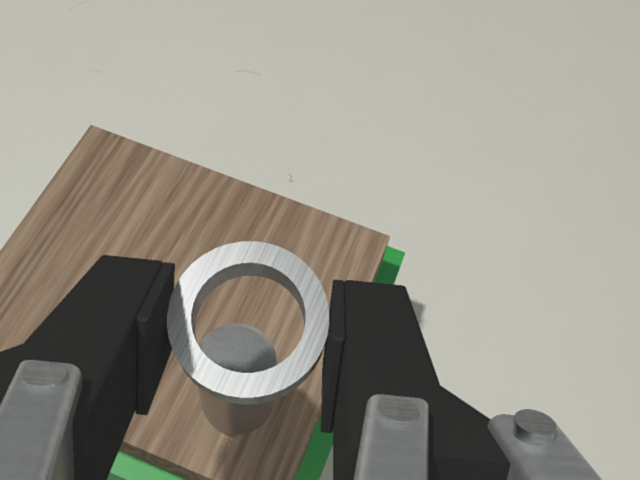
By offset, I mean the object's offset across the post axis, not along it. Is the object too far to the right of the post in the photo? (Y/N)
Y
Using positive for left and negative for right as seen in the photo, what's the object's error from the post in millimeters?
-2.8 mm
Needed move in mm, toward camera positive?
-3.7 mm
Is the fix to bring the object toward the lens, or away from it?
Away from the lens, 3.7 mm.
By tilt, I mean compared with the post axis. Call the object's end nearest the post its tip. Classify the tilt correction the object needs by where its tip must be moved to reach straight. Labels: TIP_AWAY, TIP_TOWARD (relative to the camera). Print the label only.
TIP_TOWARD
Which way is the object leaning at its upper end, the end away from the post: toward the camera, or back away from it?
Toward the camera
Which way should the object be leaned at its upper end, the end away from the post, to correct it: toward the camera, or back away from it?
Back away from it
